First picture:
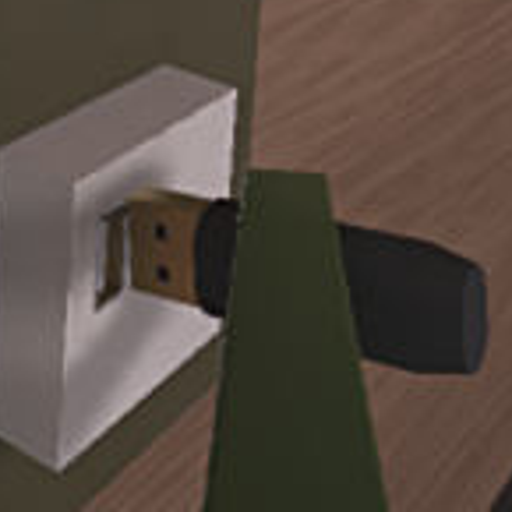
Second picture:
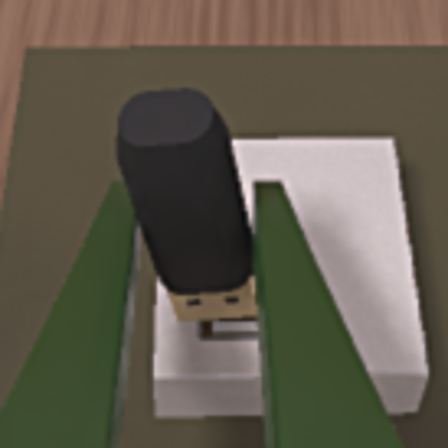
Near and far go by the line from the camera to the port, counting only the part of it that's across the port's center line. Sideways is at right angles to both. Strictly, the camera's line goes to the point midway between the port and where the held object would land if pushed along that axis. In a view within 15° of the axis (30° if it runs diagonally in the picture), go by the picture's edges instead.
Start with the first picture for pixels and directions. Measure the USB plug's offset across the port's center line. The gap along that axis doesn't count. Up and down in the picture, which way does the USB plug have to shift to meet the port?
Down
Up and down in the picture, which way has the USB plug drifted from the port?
Up
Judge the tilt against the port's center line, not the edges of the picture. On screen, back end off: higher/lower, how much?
Higher, 7°
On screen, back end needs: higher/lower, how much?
Lower, 7°
